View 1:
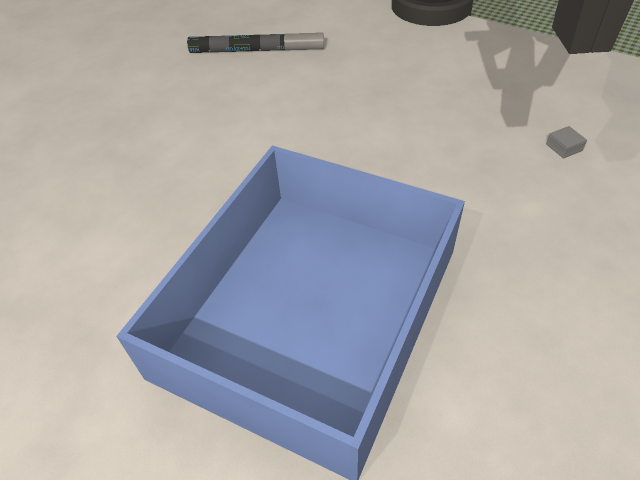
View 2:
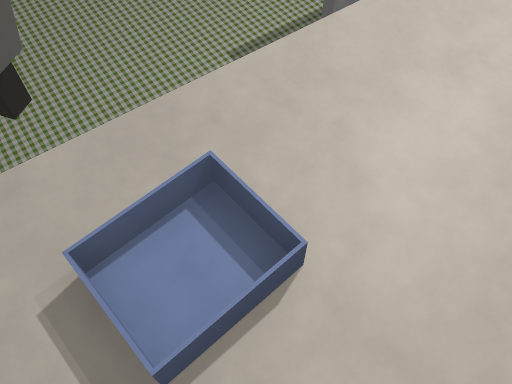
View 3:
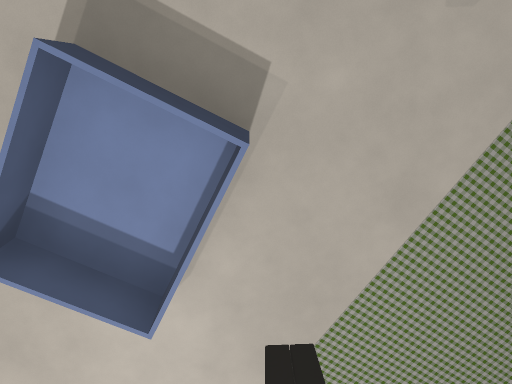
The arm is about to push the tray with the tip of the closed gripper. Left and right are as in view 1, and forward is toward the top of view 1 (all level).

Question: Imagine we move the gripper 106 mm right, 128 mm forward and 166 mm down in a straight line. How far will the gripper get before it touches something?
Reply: All the way
